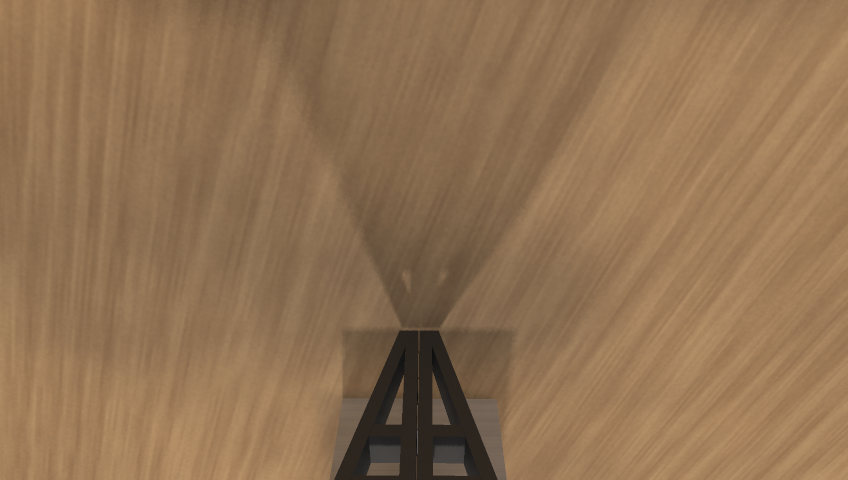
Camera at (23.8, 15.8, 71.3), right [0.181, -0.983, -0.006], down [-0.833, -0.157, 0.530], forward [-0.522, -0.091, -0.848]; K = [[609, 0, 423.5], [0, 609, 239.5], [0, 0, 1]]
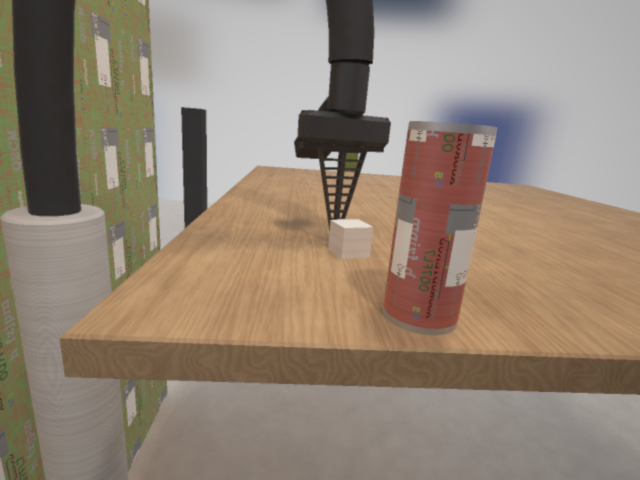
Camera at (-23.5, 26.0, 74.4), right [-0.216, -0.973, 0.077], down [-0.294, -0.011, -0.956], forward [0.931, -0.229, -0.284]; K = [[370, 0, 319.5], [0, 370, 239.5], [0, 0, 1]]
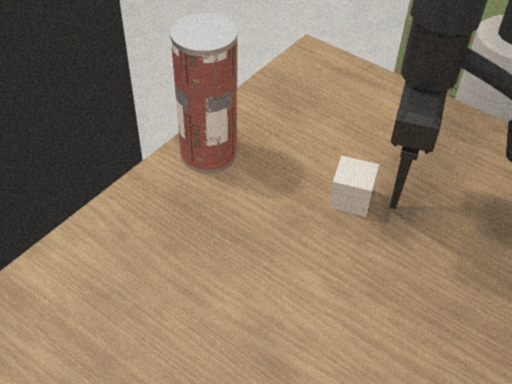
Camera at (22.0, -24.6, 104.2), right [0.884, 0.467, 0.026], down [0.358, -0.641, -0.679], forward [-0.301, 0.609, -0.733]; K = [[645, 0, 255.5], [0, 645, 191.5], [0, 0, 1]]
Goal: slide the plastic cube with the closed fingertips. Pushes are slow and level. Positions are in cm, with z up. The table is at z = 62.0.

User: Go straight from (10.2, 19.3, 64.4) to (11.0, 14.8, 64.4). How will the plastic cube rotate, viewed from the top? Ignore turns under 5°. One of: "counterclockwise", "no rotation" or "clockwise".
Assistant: counterclockwise
